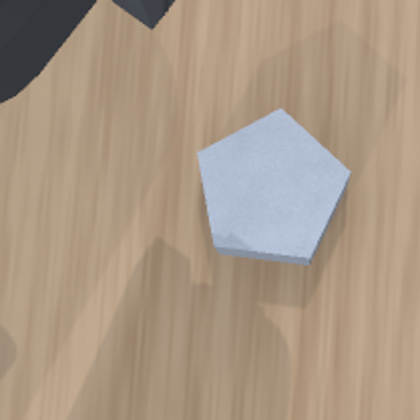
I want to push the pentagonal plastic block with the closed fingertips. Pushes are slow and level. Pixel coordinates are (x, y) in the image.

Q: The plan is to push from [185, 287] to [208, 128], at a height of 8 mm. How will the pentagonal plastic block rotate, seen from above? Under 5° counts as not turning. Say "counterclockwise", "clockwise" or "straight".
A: clockwise
